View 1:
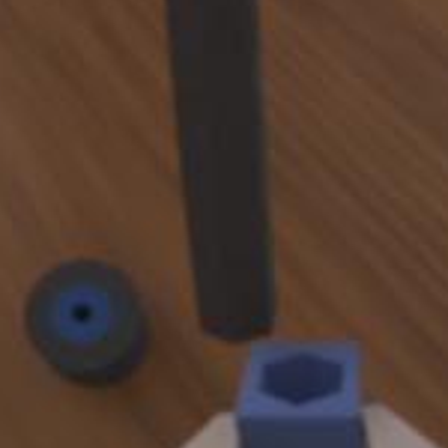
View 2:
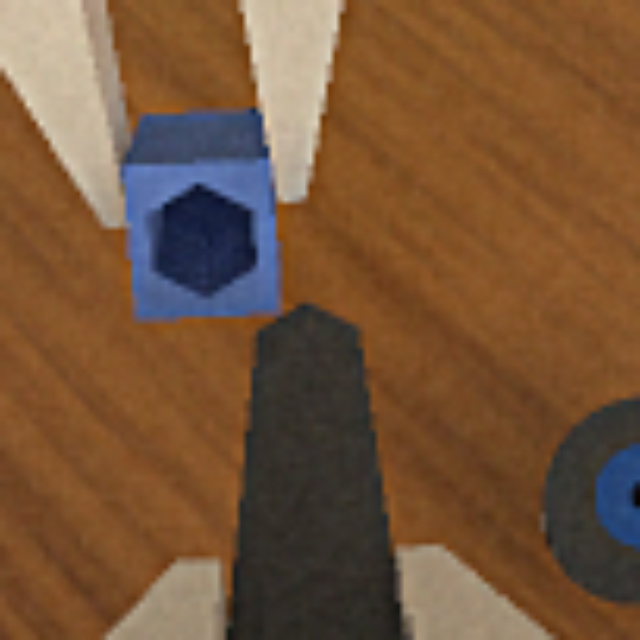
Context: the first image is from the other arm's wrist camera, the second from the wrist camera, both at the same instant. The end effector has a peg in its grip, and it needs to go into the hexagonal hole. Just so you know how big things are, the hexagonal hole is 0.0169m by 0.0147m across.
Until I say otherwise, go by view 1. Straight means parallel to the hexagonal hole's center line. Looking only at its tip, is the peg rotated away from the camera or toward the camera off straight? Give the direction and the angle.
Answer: Away from the camera, 5°
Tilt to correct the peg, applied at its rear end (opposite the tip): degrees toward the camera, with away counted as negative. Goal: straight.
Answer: -5°
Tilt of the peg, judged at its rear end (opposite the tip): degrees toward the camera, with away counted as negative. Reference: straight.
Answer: 5°
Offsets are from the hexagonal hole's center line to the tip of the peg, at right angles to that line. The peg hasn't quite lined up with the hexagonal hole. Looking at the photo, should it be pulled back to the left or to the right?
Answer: It should be pulled back to the right.
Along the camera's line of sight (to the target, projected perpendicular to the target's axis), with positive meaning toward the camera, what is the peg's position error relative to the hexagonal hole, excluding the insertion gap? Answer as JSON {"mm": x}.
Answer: {"mm": -19.8}
